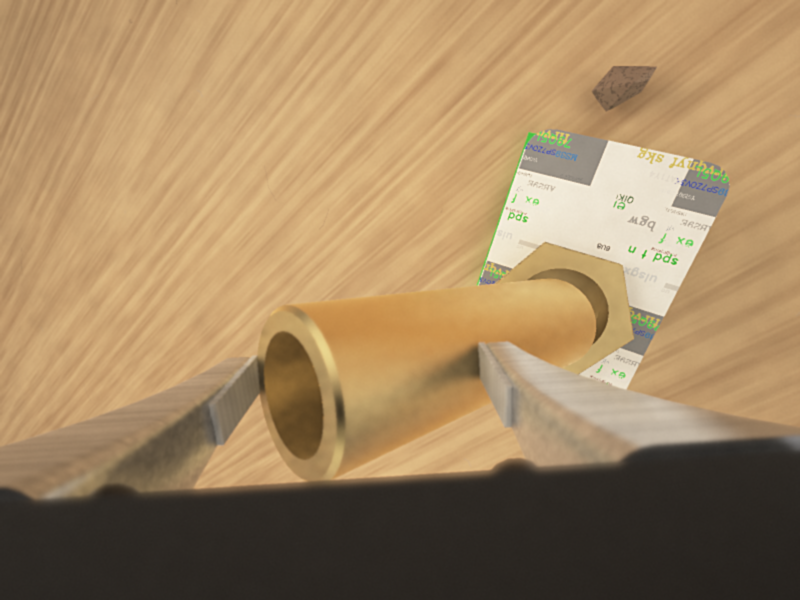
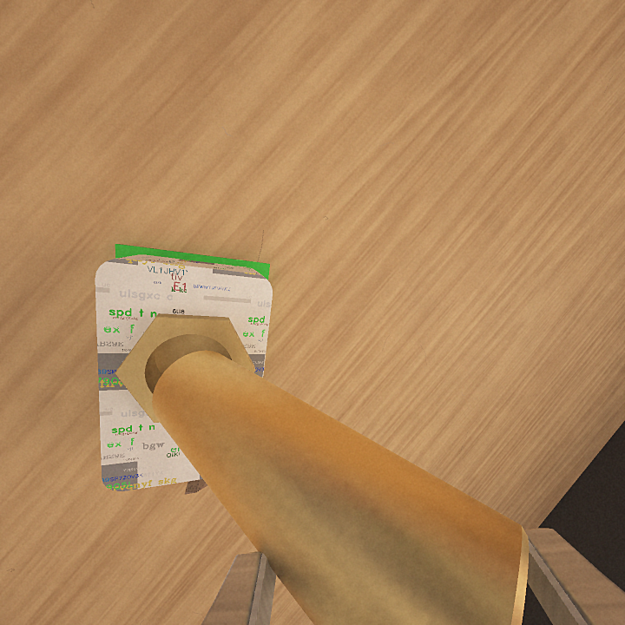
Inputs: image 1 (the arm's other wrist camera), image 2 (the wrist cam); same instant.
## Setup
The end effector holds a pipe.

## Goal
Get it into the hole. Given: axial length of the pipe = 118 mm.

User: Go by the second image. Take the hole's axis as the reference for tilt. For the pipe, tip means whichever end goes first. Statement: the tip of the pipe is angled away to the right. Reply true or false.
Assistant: false
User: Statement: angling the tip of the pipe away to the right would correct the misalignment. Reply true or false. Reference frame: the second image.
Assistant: true
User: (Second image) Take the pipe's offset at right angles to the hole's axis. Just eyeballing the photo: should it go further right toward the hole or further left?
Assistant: It should go further left.
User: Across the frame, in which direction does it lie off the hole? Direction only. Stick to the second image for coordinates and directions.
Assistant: right
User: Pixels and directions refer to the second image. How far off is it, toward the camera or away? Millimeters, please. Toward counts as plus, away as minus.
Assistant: +1.4 mm
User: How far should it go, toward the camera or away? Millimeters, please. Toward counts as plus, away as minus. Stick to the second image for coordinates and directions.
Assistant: -1.4 mm
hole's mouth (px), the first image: [557, 313]
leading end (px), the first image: [549, 322]
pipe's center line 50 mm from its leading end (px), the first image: [480, 342]
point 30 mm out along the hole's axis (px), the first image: [562, 330]
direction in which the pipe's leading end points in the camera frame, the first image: [0.73, -0.09, 0.68]
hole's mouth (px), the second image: [191, 372]
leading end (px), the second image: [197, 389]
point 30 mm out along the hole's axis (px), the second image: [184, 404]
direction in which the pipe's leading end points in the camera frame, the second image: [-0.74, -0.18, 0.65]
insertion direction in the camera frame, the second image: [-0.33, -0.25, 0.91]
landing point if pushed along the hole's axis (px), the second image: [200, 370]
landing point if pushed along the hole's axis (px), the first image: [547, 311]
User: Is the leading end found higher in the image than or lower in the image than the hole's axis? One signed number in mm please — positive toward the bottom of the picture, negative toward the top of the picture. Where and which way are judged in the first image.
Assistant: -0.3
